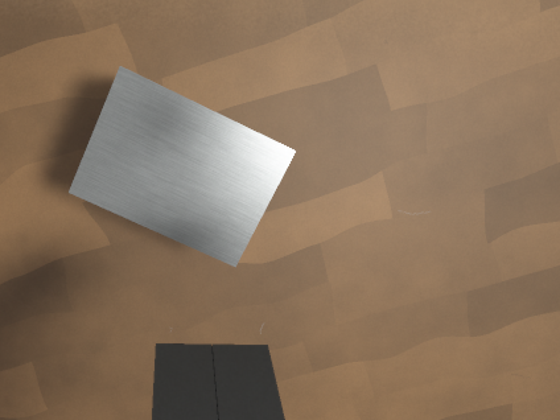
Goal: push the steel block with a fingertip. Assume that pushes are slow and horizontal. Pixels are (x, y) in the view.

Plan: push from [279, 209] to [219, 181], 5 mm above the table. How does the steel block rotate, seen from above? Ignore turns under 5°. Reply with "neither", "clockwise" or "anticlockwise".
neither
